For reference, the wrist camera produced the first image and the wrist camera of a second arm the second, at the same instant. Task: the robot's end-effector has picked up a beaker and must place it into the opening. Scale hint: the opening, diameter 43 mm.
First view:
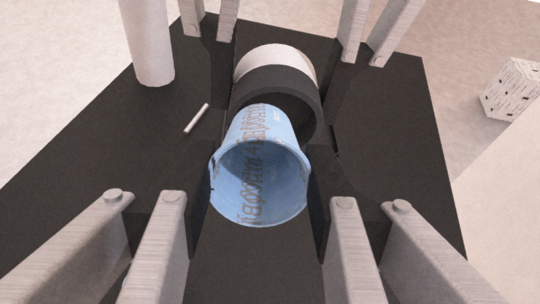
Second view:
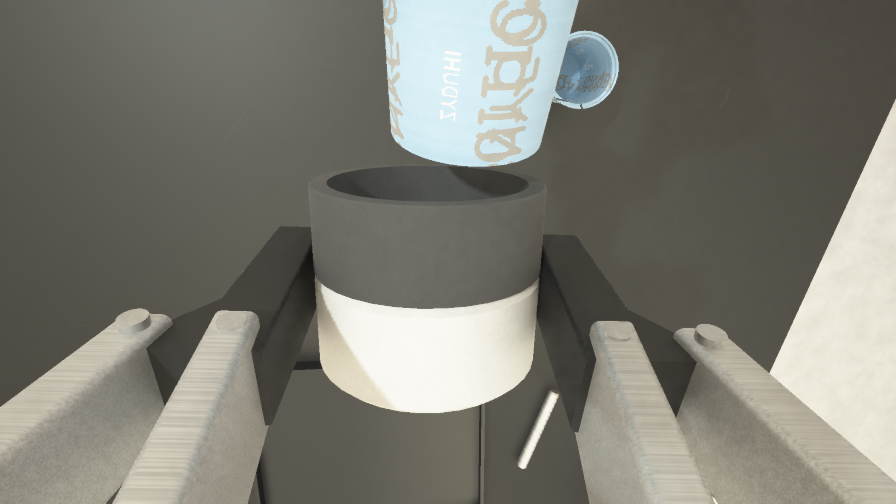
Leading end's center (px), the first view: (261, 133)
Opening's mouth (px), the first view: (275, 126)
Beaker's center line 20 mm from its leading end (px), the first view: (260, 152)
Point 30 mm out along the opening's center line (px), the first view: (275, 171)
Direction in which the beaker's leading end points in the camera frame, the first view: [0.01, -0.47, 0.88]
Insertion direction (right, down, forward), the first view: [0.01, -0.73, 0.69]
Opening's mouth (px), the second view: (428, 180)
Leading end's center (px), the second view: (466, 132)
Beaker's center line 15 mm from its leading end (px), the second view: (473, 54)
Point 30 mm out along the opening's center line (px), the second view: (429, 28)
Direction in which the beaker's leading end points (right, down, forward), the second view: [-0.06, 0.80, 0.60]
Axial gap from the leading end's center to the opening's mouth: 10.5 mm
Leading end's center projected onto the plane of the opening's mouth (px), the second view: (464, 183)
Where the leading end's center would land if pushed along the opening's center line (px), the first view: (261, 119)
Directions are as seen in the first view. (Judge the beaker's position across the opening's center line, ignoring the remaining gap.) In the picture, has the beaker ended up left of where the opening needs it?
Yes
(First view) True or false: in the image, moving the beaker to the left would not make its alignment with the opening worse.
False
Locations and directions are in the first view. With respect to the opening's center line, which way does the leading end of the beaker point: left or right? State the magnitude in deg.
1 degree left
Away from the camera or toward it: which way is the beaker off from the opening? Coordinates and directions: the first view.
toward
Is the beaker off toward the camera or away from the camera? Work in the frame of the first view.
toward the camera
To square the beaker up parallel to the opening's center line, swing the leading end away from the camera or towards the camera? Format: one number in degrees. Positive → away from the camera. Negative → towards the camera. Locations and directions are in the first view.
-19
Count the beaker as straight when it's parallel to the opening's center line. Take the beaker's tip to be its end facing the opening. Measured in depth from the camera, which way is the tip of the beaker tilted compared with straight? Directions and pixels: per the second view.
Away from the camera
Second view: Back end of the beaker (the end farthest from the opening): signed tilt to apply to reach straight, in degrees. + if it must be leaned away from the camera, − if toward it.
19°
